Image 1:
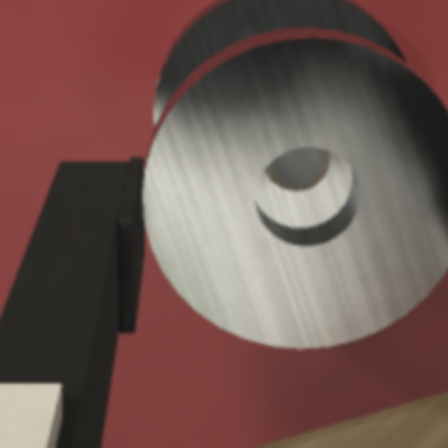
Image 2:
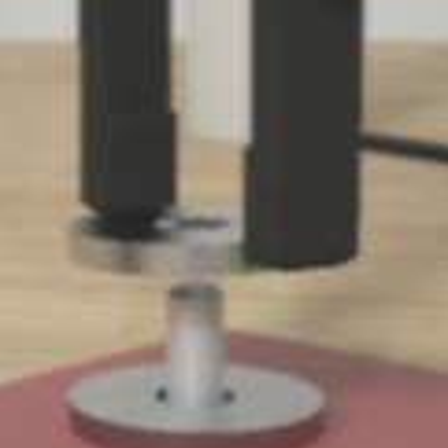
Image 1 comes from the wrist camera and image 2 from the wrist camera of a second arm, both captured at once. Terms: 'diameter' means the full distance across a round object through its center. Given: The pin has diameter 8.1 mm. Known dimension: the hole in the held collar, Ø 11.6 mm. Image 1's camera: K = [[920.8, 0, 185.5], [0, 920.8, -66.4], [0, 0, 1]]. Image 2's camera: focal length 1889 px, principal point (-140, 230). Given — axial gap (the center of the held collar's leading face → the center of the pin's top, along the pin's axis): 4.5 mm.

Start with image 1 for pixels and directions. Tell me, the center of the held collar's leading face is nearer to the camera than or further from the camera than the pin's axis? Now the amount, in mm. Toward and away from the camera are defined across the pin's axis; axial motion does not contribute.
0.1 mm further
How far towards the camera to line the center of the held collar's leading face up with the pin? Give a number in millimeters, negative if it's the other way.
+0.1
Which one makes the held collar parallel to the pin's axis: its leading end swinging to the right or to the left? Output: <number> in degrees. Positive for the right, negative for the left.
+2
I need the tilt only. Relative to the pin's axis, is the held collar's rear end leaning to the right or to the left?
Right
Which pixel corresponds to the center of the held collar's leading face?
(301, 180)
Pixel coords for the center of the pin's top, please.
(297, 163)
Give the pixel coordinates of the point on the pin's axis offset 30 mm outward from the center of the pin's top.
(332, 300)
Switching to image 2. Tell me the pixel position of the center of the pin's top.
(195, 285)
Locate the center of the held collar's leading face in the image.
(196, 254)
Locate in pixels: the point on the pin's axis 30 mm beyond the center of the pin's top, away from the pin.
(195, 77)
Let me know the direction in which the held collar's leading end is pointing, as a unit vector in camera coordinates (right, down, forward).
[0.04, 0.99, 0.15]
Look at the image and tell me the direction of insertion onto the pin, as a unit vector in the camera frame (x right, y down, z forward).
[0.03, 0.98, 0.18]
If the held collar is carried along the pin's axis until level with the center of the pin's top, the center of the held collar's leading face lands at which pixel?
(195, 285)
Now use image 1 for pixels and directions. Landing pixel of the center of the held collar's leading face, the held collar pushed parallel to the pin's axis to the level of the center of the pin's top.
(297, 164)
